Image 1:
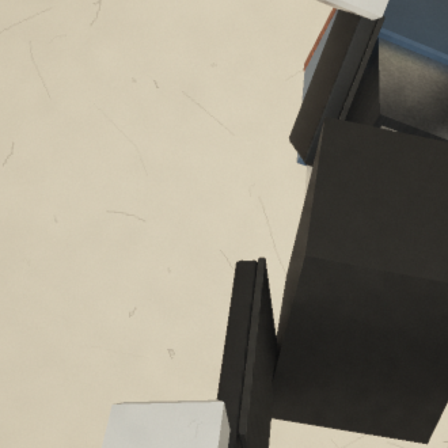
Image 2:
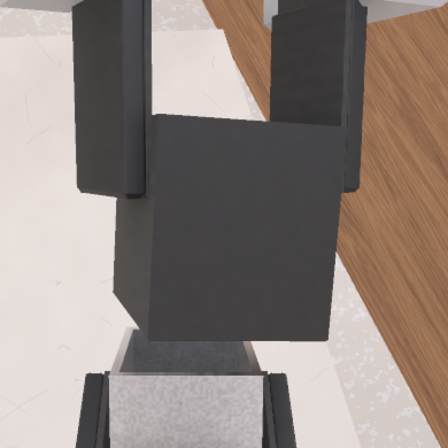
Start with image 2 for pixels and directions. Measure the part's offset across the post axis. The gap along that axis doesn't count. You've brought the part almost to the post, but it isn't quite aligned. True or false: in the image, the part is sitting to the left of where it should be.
False

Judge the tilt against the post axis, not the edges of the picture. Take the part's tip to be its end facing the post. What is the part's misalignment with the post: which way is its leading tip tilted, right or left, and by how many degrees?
Left, 3 degrees

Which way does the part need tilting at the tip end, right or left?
Right

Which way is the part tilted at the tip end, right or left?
Left

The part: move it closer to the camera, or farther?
Farther
